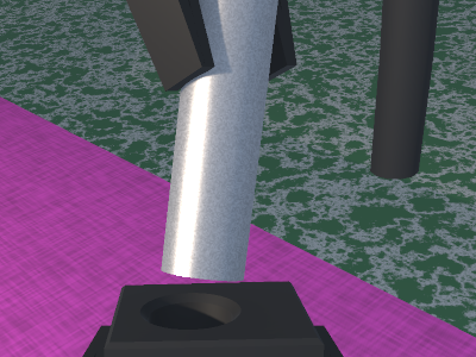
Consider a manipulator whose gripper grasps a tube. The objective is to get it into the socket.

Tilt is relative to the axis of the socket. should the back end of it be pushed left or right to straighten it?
left
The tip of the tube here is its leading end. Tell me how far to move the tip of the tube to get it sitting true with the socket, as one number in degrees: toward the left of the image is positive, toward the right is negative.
-8°
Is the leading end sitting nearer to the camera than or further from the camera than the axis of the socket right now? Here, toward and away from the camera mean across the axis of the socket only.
Nearer
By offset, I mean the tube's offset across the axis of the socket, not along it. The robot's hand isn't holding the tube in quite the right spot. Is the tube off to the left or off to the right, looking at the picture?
It's off to the right.
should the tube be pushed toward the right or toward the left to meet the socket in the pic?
toward the left
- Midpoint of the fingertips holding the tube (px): [233, 77]
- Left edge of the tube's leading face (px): [161, 269]
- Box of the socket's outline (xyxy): [148, 295, 232, 326]
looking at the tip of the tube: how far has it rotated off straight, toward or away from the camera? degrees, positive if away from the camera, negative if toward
-12°
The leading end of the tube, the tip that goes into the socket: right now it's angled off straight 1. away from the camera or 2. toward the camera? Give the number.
2
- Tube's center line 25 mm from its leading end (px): [215, 164]
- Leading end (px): [202, 274]
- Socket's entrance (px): [190, 309]
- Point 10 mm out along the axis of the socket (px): [189, 270]
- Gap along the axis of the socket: 10 mm
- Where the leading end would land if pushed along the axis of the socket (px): [203, 315]
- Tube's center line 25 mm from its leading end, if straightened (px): [200, 164]
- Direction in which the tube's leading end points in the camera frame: [-0.11, 0.99, 0.11]
